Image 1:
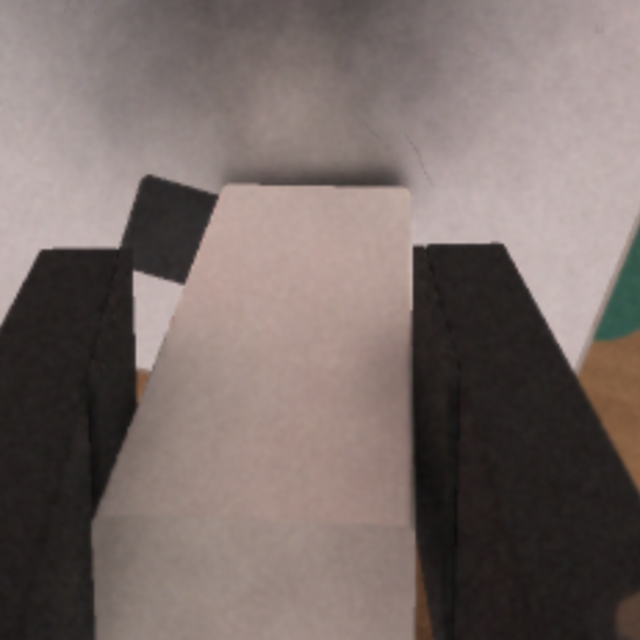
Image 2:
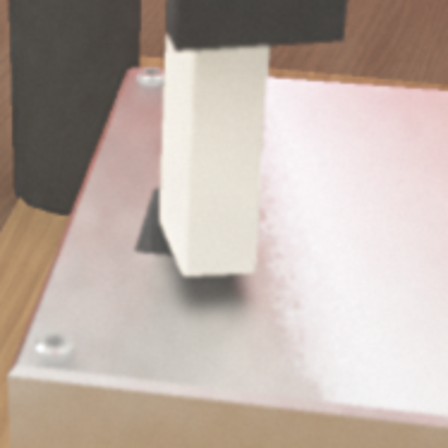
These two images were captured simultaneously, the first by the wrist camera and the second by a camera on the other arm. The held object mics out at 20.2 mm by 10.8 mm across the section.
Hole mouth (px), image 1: [219, 245]
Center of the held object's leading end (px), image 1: [315, 233]
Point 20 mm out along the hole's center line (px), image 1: [212, 325]
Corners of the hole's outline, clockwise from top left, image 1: [143, 172], [324, 226], [293, 317], [113, 264]
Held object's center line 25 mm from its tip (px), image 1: [299, 330]
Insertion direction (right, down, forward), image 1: [-0.02, -0.25, 0.97]
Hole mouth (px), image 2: [179, 222]
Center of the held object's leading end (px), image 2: [206, 243]
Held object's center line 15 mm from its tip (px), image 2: [210, 152]
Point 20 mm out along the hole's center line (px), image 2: [182, 108]
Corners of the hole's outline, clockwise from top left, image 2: [153, 187], [222, 193], [206, 259], [133, 252]
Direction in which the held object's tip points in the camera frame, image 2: [0.01, 0.90, 0.43]
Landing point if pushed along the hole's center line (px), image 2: [205, 255]
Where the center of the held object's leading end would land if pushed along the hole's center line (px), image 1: [315, 226]
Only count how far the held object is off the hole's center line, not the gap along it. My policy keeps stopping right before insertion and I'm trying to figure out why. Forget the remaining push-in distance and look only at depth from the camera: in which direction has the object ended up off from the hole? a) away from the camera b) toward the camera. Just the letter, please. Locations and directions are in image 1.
b
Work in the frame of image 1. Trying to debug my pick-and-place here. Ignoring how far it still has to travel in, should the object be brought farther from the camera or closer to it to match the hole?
Farther
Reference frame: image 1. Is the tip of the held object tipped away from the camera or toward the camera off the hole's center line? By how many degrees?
1° away
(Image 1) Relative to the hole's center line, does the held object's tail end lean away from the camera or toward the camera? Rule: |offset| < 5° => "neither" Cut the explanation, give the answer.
neither
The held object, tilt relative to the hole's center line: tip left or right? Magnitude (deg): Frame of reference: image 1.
5° right
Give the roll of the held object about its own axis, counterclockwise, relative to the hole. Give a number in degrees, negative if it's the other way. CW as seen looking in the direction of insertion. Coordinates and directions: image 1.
18
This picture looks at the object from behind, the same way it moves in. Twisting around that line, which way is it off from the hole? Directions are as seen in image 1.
Counterclockwise.
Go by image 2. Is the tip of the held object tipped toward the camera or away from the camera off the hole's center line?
Toward
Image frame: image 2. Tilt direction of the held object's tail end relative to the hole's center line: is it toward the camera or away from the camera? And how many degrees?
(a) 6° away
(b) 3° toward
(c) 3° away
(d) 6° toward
a
